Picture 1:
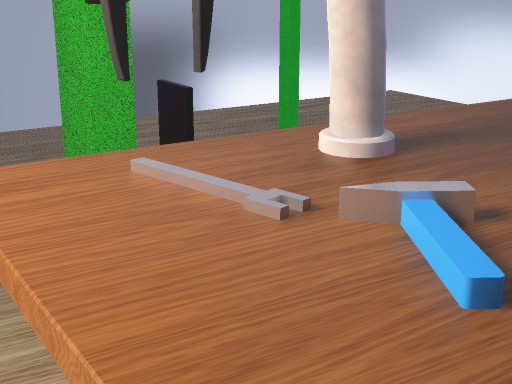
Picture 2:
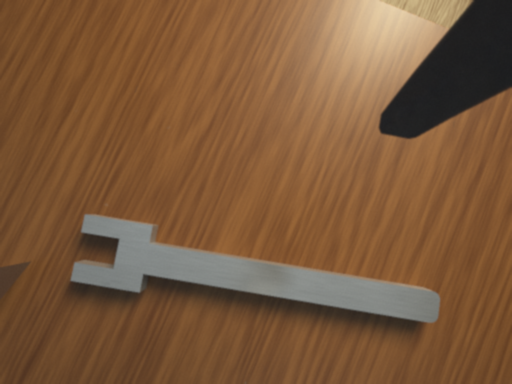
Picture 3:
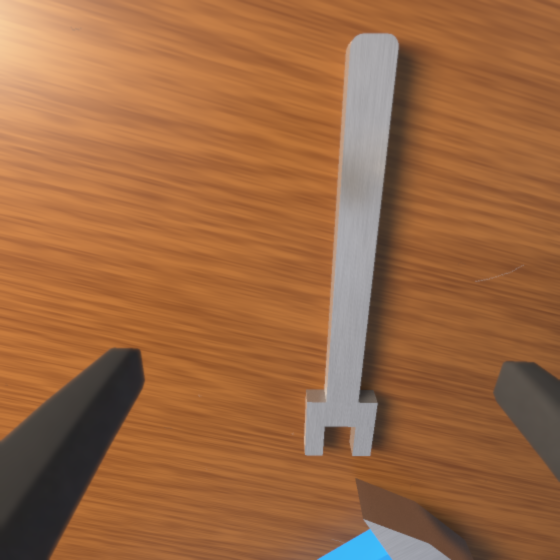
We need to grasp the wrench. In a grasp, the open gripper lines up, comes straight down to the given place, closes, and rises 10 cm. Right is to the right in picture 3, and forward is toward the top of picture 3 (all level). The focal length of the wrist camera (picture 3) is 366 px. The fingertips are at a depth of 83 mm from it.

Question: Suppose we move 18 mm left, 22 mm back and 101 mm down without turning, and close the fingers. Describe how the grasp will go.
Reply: A finger hits the wrench on the way in.
